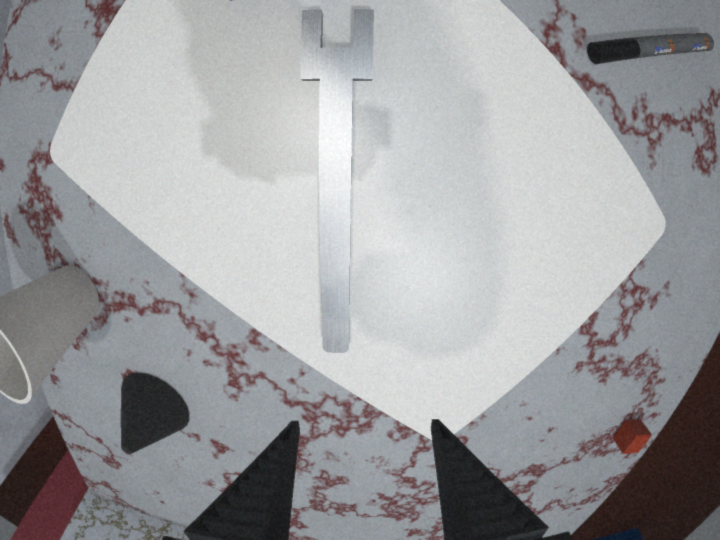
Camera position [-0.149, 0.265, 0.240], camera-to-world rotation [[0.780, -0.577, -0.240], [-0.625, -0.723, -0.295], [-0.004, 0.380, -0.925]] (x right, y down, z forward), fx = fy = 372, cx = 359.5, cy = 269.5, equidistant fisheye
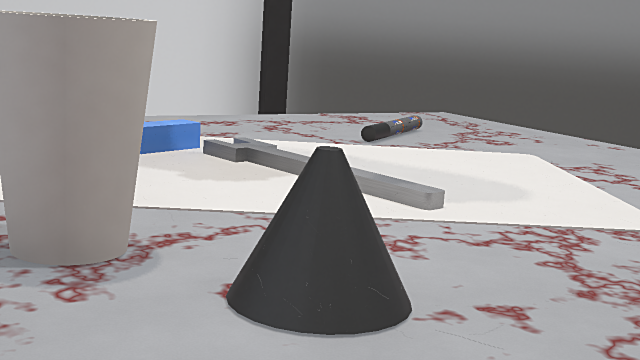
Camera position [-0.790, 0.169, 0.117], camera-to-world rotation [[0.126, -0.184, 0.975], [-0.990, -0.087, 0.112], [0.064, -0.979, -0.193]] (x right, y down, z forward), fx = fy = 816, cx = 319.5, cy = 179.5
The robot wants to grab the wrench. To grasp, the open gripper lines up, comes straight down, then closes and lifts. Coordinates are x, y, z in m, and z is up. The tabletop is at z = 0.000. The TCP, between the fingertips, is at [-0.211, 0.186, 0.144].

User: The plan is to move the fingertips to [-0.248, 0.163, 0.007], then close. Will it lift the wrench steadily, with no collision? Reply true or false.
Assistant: false
